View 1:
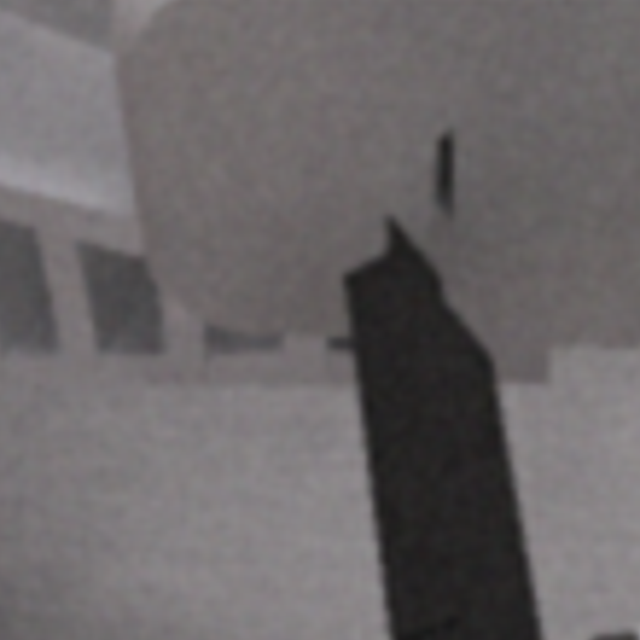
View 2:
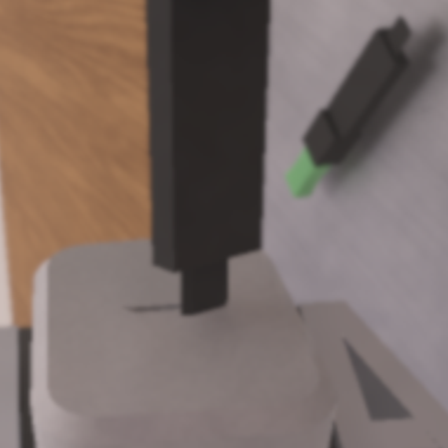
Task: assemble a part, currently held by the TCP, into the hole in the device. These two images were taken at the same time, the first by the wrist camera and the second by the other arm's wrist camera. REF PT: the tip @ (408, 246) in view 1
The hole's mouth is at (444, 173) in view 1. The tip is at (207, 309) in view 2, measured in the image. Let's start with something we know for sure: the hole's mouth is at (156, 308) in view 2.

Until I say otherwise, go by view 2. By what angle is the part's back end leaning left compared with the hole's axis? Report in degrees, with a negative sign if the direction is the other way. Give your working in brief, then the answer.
Tip at (207, 309)
20 mm back along its center line: (208, 103)
If it were straight, that would be at (216, 113)
The difference has a component of 6.6 px left
At about 11.75 px/mm, that's 6.6 / 11.75 = 0.6 mm
Its back end leans asin(0.6 / 20) = 2° that way, so its tip points right
So: 2

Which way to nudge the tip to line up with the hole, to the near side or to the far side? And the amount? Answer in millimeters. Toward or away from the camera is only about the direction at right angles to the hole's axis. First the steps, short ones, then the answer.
View 2: tip at (207, 309), hole at (156, 308)
View 1: tip at (408, 246), hole at (444, 173)
Let g be the gap along the axis, d the offset away from view 2's camera, and s the offset to the right in view 2
s ≈ 5.1 mm
In view 2 it looks -0.3 mm out along the axis: 0.84 g + 0.55 d - 0.02 s = -0.3
In view 1 it looks -1.4 mm across the axis (right is positive): 1.0 d - 0.07 s = -1.4
Solving: g = 0.4 mm, d = -1.0 mm
So: far side, 1.0 mm

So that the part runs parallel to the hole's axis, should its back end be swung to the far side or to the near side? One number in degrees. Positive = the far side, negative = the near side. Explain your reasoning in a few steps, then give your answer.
If it were straight, the part would be seen about 57° from end-on
It's seen about 69° from end-on
Its back end leans 69 - 57 = 12° to the far side, so its tip points to the near side
So: -12

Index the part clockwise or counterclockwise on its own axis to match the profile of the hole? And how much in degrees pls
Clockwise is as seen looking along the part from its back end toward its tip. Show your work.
Across its tip, its midline runs from (183, 317) to (230, 303)
Matched to the hole, that would run from (177, 312) to (237, 307)
So it's rolled about 29° counterclockwise
So: clockwise, 29 deg
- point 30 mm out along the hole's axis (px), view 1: (382, 618)
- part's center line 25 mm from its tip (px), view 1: (463, 600)
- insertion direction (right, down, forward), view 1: [0.19, -0.85, 0.49]
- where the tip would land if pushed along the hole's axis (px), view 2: (207, 314)
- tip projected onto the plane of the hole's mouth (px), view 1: (409, 240)
